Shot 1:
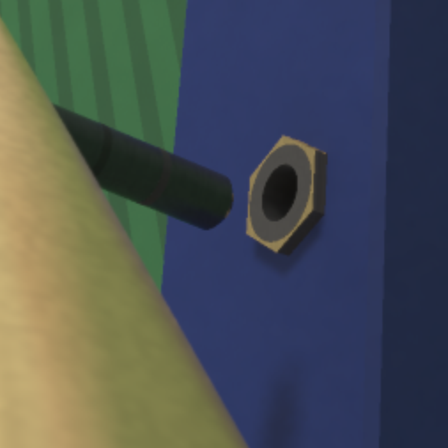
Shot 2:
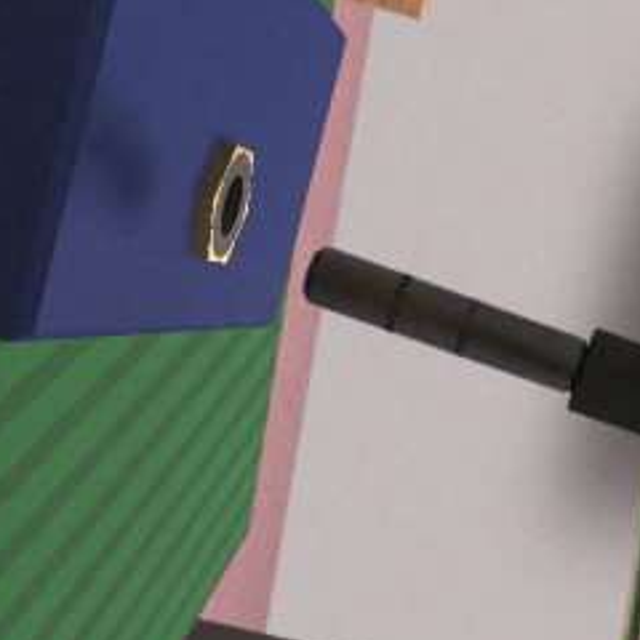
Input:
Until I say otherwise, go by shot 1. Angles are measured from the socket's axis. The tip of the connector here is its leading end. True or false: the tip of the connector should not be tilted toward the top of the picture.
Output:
False
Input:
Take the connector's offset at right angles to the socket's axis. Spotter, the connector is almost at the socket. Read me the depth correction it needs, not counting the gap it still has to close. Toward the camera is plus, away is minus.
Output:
-6.3 mm
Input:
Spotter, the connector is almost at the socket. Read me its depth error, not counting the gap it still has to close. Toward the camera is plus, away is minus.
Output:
+6.3 mm
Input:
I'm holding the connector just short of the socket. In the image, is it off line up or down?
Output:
down
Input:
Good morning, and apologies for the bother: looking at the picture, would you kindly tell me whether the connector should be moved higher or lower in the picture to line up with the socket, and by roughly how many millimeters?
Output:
Higher, by 3.2 mm
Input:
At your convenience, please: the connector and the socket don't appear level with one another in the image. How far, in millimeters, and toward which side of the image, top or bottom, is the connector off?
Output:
Toward the bottom, 3.2 mm
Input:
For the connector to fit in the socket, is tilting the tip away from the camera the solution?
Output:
No
